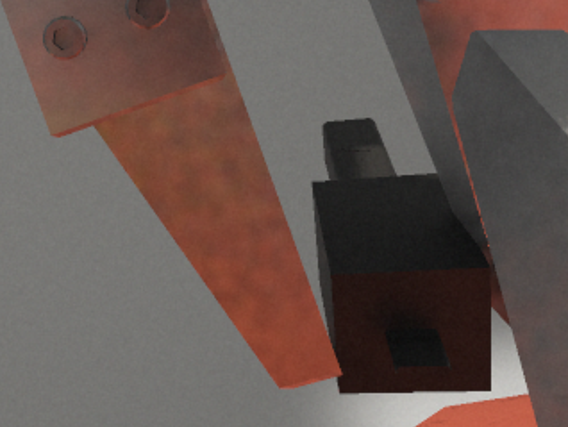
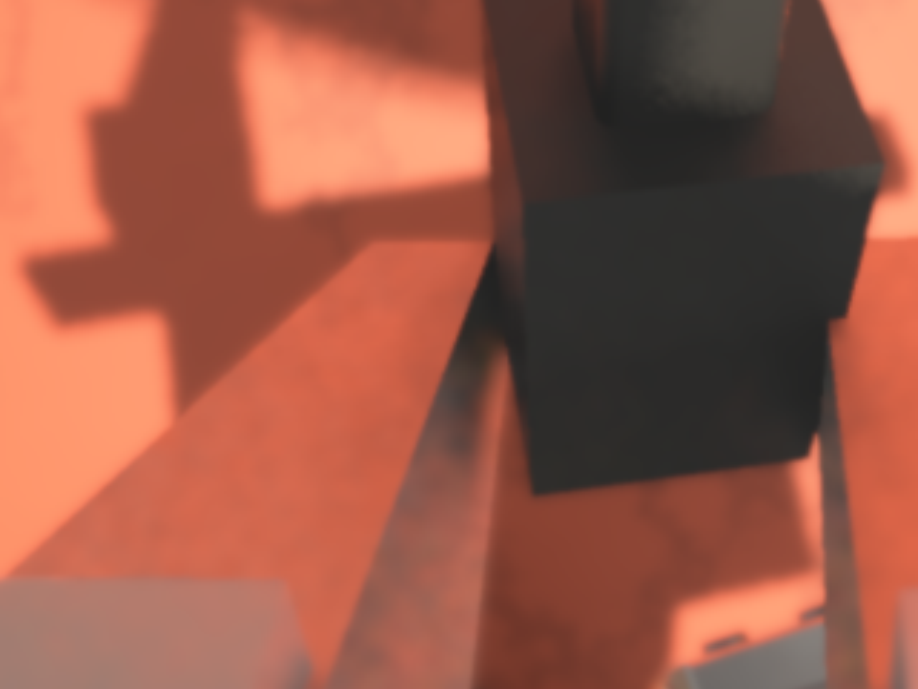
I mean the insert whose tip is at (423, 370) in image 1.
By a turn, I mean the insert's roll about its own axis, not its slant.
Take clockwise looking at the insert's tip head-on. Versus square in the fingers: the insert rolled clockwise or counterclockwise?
Clockwise
